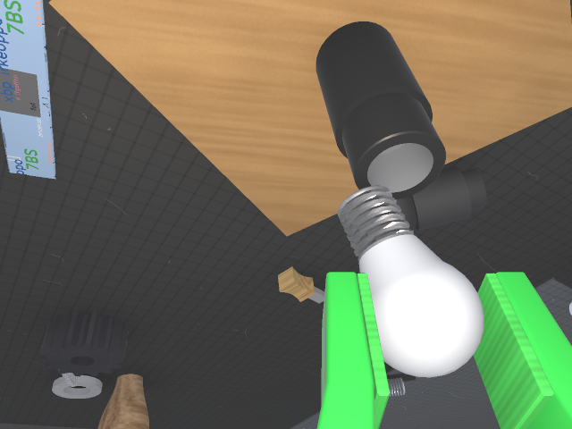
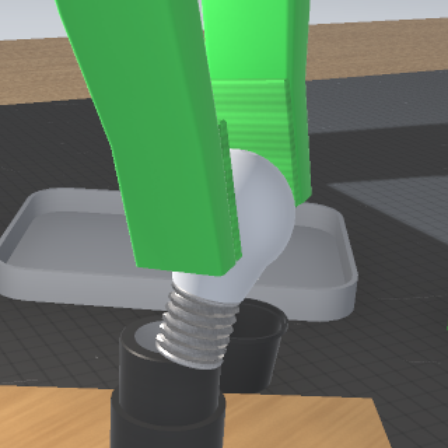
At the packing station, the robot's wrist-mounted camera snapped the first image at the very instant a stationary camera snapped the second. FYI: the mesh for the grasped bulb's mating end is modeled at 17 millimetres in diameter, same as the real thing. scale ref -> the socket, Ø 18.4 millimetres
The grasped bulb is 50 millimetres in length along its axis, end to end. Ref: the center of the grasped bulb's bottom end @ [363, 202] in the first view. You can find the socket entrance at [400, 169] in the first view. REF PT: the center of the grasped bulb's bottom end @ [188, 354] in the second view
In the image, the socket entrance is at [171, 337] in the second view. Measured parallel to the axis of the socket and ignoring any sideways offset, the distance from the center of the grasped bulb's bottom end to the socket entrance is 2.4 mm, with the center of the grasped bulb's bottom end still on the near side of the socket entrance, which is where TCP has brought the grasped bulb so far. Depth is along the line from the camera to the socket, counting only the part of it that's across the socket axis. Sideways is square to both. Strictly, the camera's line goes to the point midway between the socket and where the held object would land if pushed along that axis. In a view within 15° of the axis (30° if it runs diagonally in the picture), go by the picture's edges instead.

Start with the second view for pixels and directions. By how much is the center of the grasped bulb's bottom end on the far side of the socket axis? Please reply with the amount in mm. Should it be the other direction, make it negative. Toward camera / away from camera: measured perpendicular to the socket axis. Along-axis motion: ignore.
-13
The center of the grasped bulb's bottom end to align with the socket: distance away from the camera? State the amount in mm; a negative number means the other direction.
13
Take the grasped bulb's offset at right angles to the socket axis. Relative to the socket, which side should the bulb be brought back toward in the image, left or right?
Left
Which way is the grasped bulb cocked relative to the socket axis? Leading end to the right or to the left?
Left
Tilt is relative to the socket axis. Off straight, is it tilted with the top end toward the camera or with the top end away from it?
Top away
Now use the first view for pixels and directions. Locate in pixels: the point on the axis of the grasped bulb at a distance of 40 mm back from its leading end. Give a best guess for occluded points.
[429, 333]
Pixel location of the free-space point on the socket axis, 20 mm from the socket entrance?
[422, 224]
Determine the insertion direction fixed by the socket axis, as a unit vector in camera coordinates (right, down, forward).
[-0.10, -0.74, 0.66]
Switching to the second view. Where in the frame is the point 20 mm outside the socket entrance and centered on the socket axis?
[174, 263]
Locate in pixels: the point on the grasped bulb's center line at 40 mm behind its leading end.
[236, 193]
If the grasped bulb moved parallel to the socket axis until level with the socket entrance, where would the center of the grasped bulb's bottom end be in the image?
[187, 363]
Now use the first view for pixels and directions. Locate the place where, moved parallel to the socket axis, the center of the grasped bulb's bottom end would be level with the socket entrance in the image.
[361, 196]
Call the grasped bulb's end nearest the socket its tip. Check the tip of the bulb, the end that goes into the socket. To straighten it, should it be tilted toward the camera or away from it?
Away from it
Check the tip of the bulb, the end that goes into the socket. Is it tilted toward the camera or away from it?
Toward the camera
